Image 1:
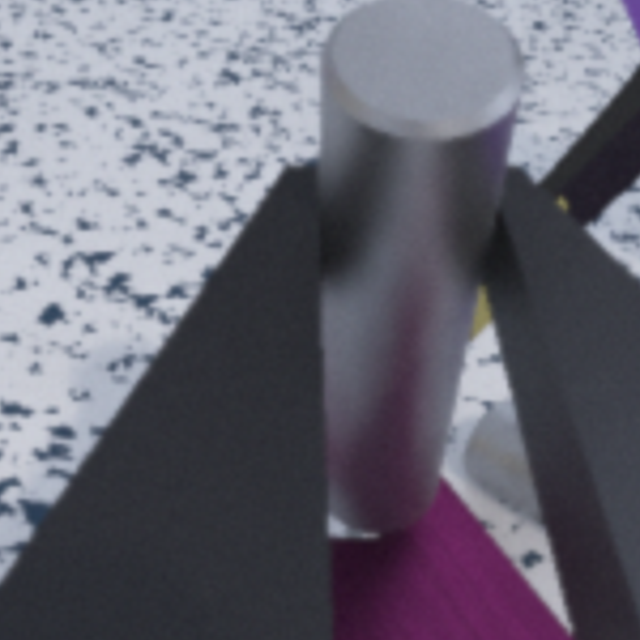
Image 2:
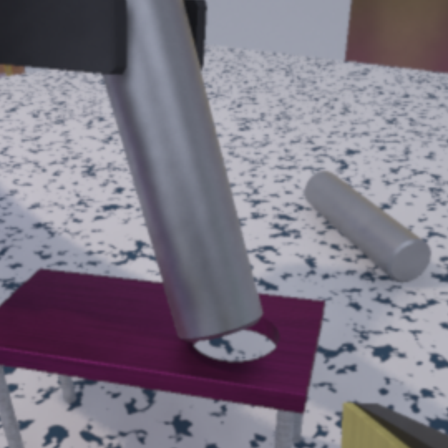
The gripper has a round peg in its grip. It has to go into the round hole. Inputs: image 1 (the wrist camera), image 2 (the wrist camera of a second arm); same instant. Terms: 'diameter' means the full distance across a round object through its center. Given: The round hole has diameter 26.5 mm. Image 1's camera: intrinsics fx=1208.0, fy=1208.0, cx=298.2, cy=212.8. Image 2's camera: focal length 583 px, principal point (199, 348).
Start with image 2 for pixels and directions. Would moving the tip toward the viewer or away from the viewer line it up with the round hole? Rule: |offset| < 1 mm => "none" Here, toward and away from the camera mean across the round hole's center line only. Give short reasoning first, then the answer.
Image 2: tip at (221, 328), round hole at (235, 334)
Image 1: tip at (375, 476), round hole at (343, 491)
Let g be the gap along the axis, d the offset away from image 2's camera, and s the offset to the right in image 2
s ≈ -4.0 mm
In image 2 it looks 1.7 mm out along the axis: 0.83 g + 0.55 d + 0.01 s = 1.7
In image 1 it looks 4.0 mm out along the axis: 0.76 g - 0.47 d + 0.44 s = 4.0
Solving: g = 4.9 mm, d = -4.3 mm
Answer: away

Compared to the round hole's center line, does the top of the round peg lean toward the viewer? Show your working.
If it were straight, the round peg would be seen about 57° from end-on
It's seen about 78° from end-on
Its top leans 78 - 57 = 21° away from the viewer, so its tip points toward the viewer
Answer: no

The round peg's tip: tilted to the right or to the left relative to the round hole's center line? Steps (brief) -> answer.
Tip at (221, 328)
50 mm back along its center line: (173, 154)
If it were straight, that would be at (220, 154)
The difference has a component of 50.8 px to the left
At about 3.91 px/mm, that's 50.8 / 3.91 = 13.0 mm
Its top leans asin(13.0 / 50) = 15° that way, so its tip points to the right
Answer: right

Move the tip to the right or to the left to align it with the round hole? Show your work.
Tip at (221, 328), round hole at (235, 334)
Gap along the axis ≈ 4.9 mm
Pushed straight in, it lands at (221, 342)
Its miss has a component of 13.5 px to the left
Scale that way ≈ 3.37 px/mm
Offset = 13.5 / 3.37 = 4.0 mm
Answer: right
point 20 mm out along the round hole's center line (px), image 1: (357, 412)
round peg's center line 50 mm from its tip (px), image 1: (390, 346)
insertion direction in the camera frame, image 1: [-0.12, 0.88, 0.46]
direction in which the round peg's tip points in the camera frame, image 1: [0.00, 0.61, 0.79]
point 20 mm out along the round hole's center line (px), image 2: (235, 275)
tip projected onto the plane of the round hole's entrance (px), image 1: (371, 495)
